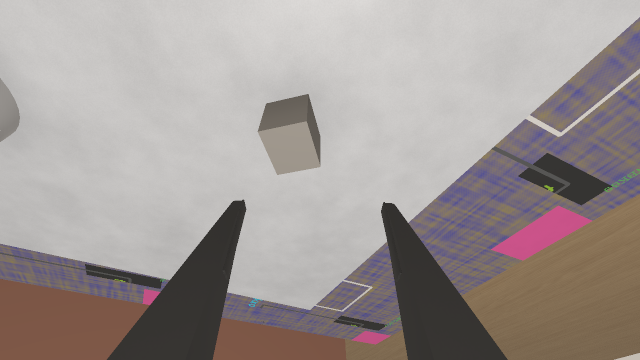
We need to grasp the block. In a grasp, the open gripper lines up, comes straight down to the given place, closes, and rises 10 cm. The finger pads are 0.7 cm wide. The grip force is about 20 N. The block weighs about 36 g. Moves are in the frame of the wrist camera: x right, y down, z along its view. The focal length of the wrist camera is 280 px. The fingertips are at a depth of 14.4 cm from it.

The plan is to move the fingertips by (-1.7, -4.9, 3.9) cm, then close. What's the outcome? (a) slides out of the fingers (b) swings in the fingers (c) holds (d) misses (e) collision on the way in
c

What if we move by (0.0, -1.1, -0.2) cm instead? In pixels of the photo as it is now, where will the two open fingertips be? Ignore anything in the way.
(244, 183) and (382, 185)

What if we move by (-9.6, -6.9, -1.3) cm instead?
(32, 57) and (184, 61)
